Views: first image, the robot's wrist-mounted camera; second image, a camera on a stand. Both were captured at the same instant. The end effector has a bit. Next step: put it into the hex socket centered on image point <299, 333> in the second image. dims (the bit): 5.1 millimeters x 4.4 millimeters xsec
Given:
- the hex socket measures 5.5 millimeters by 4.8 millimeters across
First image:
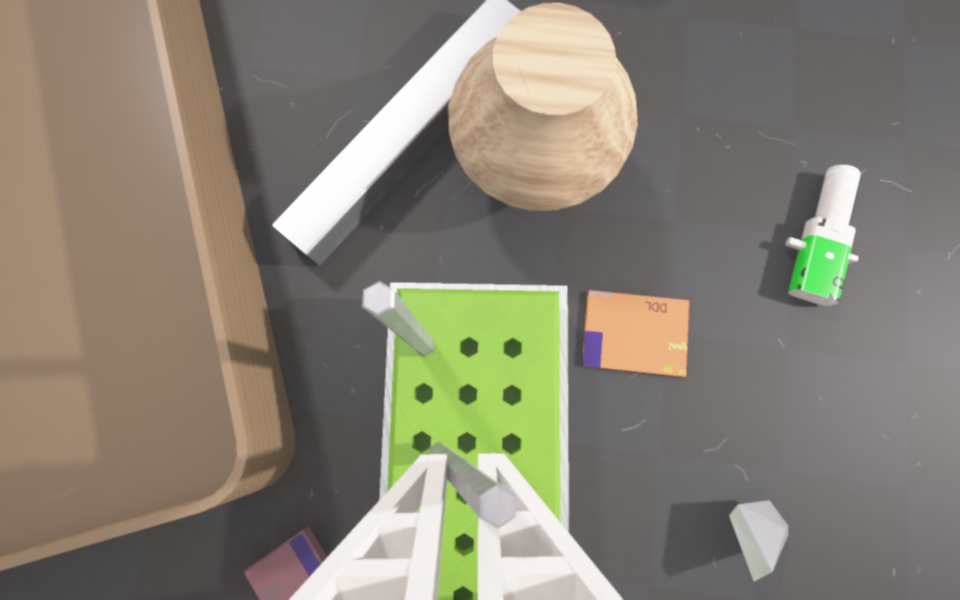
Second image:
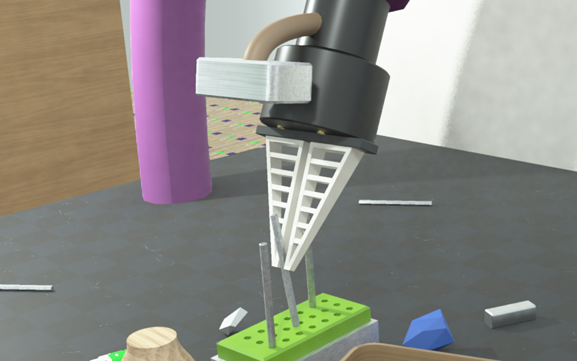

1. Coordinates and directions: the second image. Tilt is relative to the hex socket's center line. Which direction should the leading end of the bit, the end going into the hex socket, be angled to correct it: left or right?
left
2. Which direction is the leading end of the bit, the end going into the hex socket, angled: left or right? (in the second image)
right
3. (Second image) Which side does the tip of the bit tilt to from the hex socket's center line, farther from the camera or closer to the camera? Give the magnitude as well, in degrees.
closer, 8°
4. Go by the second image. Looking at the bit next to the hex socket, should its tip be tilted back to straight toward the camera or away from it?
Its tip should be tilted back away from the camera.
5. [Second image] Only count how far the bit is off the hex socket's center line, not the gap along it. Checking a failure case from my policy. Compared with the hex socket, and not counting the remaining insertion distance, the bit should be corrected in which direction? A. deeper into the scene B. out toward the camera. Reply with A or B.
B
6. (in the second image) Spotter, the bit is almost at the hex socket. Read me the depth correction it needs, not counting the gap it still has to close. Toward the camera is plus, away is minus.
+4.7 mm
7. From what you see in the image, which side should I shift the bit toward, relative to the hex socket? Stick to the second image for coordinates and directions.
The right
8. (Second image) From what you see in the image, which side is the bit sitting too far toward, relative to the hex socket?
The left
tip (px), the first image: [438, 452]
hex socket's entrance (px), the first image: [421, 441]
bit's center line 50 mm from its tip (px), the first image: [469, 480]
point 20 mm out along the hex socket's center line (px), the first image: [411, 447]
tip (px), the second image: [296, 326]
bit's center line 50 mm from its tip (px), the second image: [281, 250]
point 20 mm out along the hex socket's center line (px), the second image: [297, 303]
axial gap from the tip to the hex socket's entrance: 2.9 mm
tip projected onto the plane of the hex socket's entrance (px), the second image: [296, 330]
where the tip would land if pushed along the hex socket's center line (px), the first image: [439, 451]
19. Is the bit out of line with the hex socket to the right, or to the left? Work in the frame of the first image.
right
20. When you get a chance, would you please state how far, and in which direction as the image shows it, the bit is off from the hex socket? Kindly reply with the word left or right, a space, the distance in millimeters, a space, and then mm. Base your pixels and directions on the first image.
right 4.4 mm
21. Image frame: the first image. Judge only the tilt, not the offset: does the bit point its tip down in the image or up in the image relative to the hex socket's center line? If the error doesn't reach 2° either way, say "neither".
neither
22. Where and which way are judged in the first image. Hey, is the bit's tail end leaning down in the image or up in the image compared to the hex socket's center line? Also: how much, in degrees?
down, 1°
